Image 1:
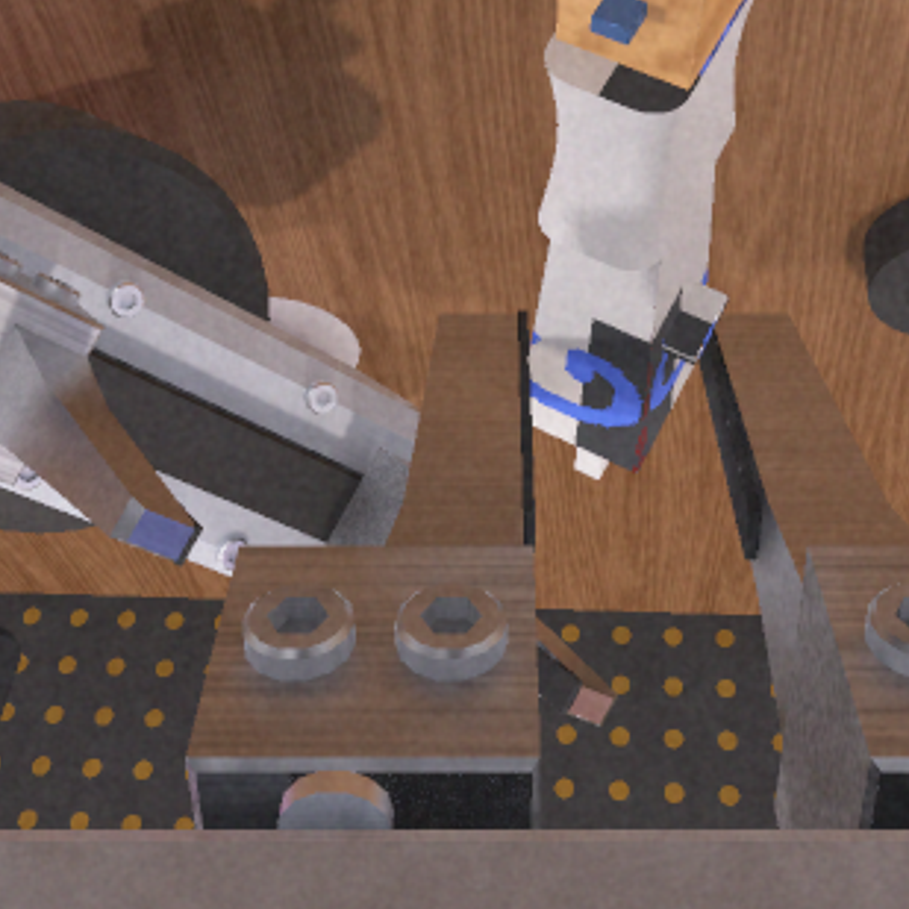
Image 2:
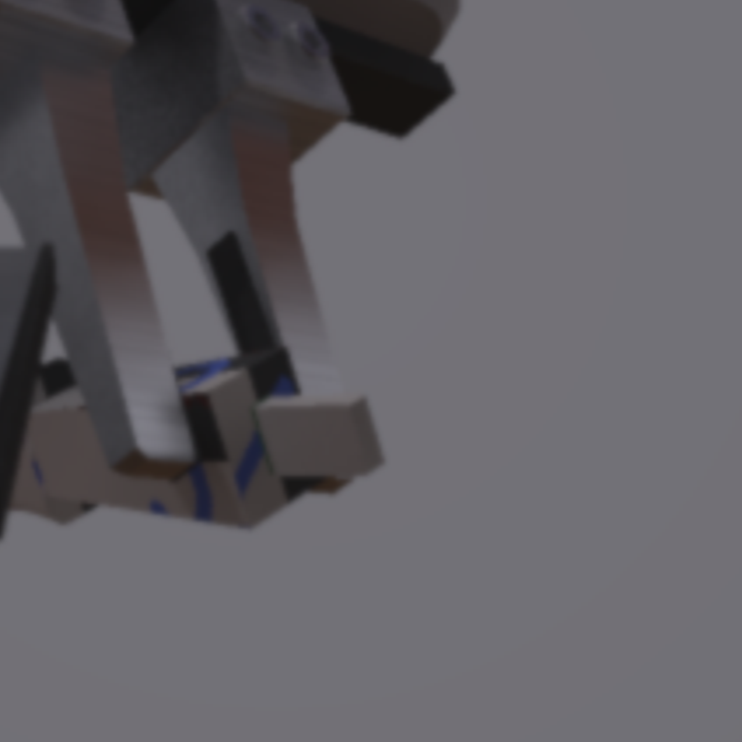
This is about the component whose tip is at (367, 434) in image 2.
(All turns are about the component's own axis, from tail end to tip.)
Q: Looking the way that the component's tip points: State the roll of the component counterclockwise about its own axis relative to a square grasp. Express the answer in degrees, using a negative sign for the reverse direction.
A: -28
